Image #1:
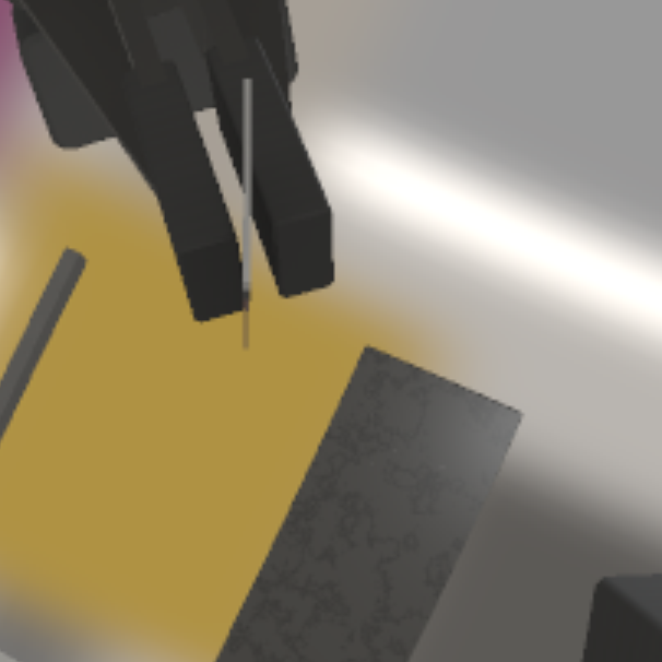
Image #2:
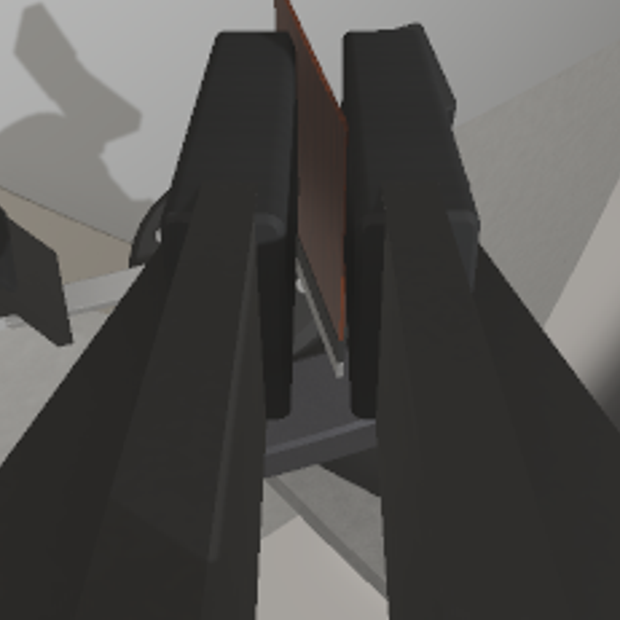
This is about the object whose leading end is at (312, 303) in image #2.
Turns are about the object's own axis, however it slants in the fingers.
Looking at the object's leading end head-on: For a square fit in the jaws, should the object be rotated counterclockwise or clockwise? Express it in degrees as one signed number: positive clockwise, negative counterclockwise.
-17
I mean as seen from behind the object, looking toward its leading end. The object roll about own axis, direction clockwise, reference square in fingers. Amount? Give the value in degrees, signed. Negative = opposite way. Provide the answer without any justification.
-17
